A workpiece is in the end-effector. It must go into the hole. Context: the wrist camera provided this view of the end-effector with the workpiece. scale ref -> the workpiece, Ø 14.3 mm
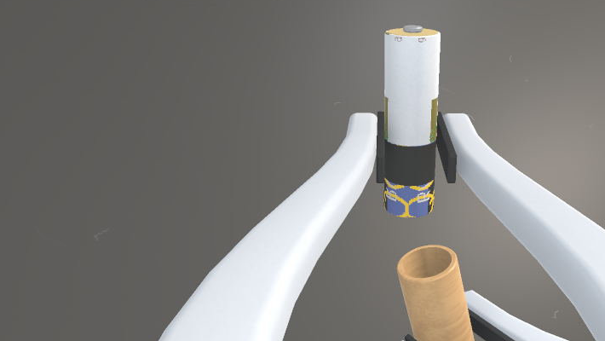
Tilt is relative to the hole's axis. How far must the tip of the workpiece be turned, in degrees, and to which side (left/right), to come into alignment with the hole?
13 degrees, right
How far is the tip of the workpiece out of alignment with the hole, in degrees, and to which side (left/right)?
13 degrees, left
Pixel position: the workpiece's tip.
(408, 206)
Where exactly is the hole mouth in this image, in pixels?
(426, 261)
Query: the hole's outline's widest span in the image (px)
51
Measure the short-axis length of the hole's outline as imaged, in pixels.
29
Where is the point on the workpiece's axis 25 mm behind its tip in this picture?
(410, 124)
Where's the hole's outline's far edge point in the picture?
(423, 248)
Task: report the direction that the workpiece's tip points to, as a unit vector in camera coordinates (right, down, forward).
[-0.01, 0.94, 0.33]
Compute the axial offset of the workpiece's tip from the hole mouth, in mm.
20.3
